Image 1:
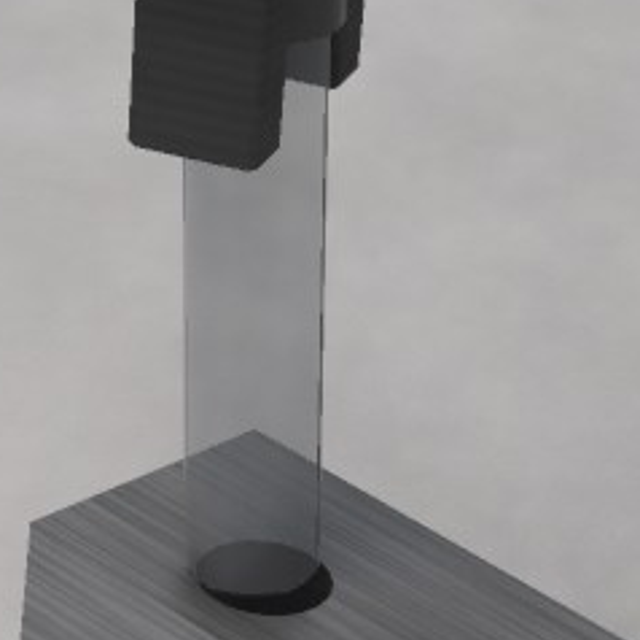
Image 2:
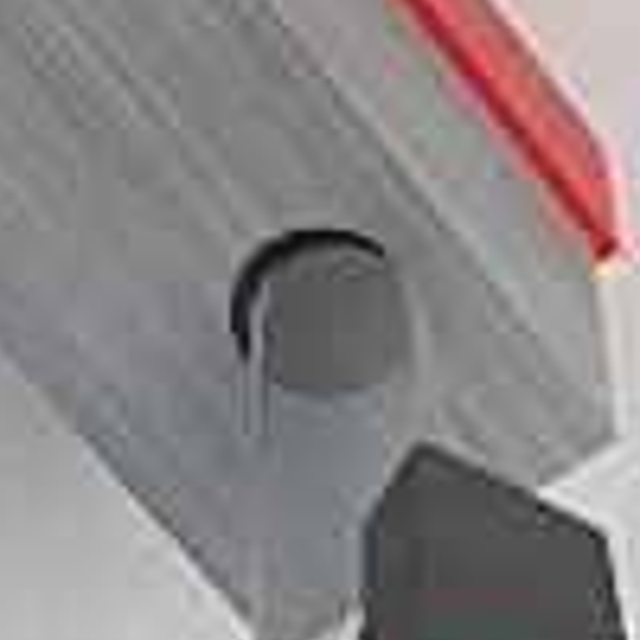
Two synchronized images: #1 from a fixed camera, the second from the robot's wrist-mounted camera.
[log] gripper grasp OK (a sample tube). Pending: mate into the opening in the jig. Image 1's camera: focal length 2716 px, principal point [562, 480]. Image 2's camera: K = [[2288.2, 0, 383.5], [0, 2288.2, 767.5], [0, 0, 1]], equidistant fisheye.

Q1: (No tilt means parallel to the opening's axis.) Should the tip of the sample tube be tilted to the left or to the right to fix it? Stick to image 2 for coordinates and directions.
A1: The tip should be tilted to the right.
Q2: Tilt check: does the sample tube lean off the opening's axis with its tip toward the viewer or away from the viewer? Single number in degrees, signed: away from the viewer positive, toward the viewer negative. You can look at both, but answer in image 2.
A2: -2.6
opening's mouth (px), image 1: [264, 577]
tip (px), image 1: [252, 567]
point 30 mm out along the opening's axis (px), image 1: [293, 366]
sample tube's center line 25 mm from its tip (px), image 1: [253, 386]
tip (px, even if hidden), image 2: [338, 324]
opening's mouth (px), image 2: [321, 313]
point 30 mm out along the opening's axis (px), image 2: [297, 443]
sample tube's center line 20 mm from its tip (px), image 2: [347, 421]
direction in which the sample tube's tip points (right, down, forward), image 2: [-0.06, -0.58, 0.81]
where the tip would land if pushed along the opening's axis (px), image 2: [338, 320]
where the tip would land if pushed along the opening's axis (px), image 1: [251, 574]
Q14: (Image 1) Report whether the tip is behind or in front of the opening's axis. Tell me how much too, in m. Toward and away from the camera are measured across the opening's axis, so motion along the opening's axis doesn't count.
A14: behind, 0.0003 m
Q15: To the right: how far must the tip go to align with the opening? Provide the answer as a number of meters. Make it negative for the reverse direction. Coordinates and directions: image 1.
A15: 0.0017
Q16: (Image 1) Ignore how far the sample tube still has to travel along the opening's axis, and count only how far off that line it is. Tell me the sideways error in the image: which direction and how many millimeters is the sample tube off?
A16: Left, 1.7 mm
